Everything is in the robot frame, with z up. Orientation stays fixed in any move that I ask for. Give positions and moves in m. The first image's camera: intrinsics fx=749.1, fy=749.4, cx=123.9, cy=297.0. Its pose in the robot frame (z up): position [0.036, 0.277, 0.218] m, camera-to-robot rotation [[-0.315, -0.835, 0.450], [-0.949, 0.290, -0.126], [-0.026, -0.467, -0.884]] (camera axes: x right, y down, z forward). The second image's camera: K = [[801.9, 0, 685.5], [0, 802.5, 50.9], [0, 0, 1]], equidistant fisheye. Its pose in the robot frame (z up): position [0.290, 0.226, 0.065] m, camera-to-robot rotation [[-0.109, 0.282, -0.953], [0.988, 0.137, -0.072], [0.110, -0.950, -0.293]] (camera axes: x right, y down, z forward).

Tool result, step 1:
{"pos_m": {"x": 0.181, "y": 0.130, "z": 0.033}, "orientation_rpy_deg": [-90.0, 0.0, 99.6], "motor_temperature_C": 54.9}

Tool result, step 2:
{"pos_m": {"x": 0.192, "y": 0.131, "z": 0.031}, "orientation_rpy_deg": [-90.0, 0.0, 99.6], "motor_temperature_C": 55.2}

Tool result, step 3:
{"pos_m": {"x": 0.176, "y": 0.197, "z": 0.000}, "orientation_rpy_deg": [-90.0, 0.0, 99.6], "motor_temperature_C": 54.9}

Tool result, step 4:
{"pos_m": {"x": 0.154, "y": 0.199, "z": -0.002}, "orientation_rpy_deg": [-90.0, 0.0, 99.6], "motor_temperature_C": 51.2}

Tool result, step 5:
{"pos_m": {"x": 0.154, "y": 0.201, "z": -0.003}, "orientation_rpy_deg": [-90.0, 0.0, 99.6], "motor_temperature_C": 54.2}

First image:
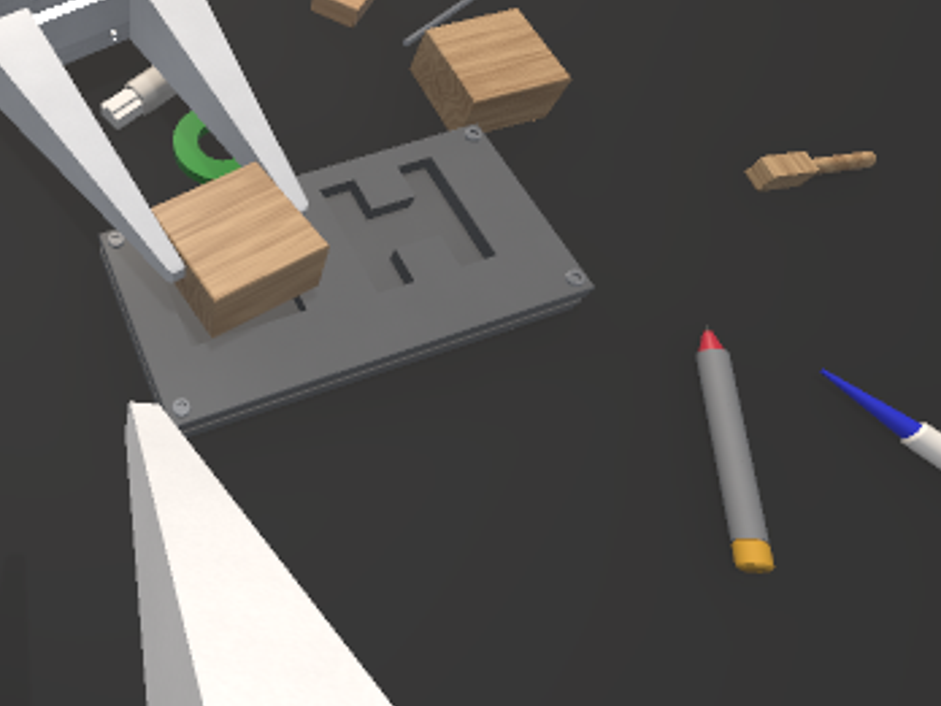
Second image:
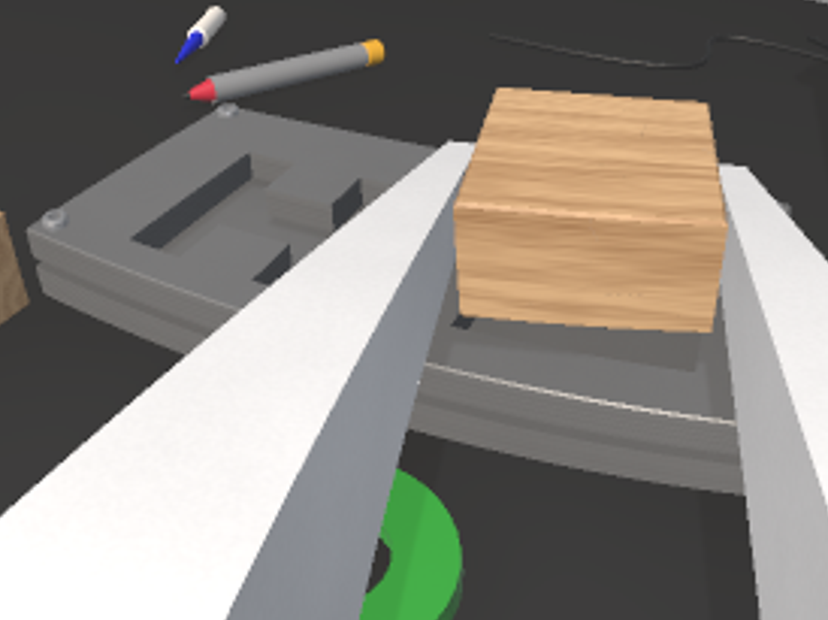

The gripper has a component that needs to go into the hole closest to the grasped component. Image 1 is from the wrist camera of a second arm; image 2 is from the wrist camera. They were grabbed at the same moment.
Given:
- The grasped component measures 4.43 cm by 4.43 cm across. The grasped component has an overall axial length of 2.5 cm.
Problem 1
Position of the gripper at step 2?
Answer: {"x": 0.192, "y": 0.131, "z": 0.031}
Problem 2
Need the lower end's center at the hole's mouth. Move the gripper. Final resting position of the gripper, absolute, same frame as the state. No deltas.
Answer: {"x": 0.155, "y": 0.202, "z": -0.010}
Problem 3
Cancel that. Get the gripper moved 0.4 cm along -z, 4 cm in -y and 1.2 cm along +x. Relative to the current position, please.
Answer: {"x": 0.012, "y": -0.040, "z": -0.004}
